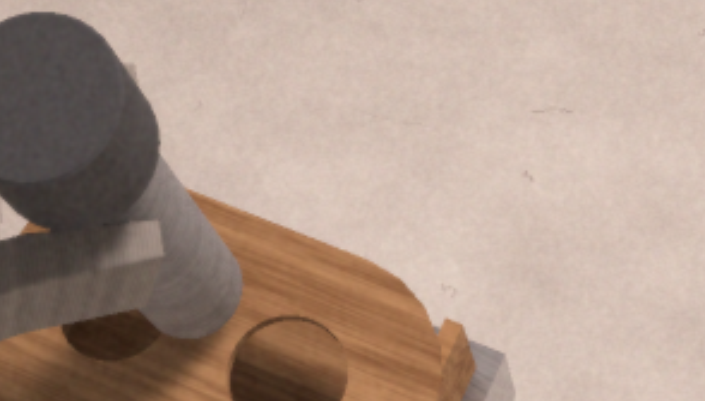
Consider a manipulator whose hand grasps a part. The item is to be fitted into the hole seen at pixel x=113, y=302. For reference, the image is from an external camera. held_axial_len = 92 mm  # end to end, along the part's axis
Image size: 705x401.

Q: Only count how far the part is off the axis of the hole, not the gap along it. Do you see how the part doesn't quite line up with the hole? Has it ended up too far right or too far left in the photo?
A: It's ended up too far right.
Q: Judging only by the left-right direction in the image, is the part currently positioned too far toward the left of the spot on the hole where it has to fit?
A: No
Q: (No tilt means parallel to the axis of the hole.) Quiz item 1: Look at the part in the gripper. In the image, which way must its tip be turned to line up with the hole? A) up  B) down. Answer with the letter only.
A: B
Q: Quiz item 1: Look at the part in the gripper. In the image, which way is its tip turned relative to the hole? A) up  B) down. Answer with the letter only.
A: A
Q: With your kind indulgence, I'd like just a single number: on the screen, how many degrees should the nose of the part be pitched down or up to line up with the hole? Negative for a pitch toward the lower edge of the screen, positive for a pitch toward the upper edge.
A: -3°
